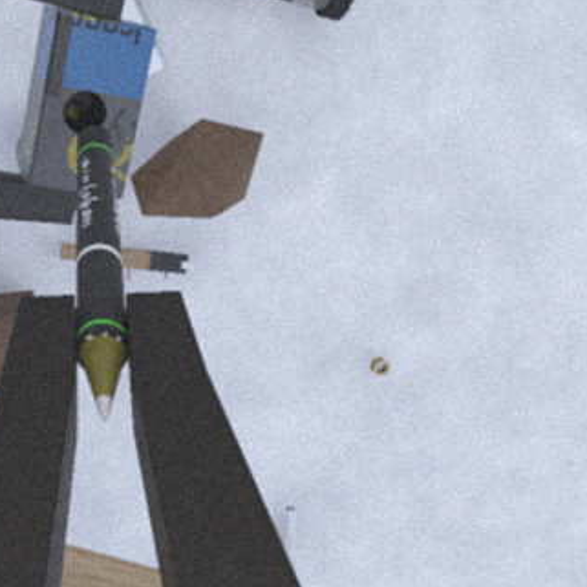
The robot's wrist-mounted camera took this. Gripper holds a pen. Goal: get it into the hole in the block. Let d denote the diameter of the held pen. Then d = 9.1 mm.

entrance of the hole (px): (85, 112)
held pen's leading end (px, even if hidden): (94, 141)
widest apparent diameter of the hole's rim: 45 px
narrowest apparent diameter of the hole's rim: 43 px
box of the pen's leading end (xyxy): [80, 127, 108, 154]
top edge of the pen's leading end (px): (94, 127)
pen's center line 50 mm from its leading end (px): (98, 235)
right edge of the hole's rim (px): (106, 112)
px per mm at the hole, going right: 3.6
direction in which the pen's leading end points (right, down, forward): [-0.01, -0.54, 0.84]
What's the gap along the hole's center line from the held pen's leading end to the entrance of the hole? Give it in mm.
Unclear from nearly end-on: about 5 to 33 mm. A side view would help.
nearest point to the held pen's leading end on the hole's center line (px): (102, 129)
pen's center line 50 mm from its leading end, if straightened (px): (134, 184)
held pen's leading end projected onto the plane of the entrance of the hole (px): (78, 123)
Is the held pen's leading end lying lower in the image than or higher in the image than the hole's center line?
lower
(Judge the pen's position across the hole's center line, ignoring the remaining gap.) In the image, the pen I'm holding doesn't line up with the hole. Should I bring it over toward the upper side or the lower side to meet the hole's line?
upper
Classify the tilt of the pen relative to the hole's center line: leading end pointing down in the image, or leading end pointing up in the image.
up
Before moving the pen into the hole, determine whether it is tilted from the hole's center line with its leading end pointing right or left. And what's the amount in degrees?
right, 8°
